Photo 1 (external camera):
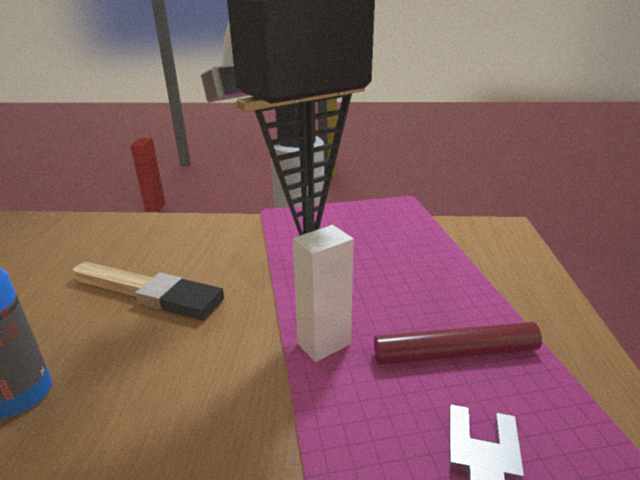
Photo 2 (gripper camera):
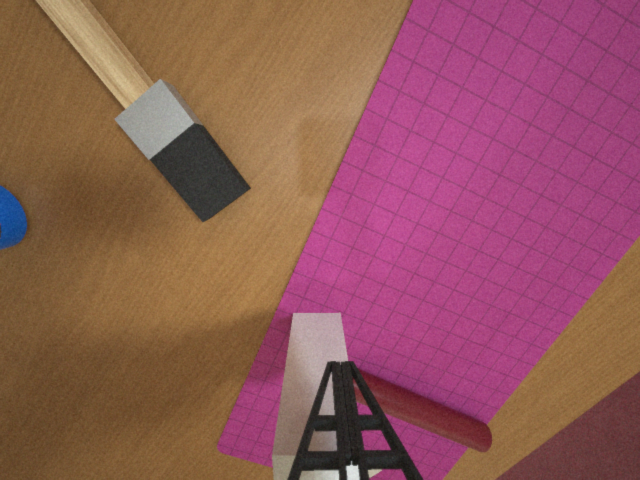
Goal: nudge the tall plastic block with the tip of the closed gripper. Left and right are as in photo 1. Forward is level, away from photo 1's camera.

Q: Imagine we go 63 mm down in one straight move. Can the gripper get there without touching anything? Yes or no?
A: Yes
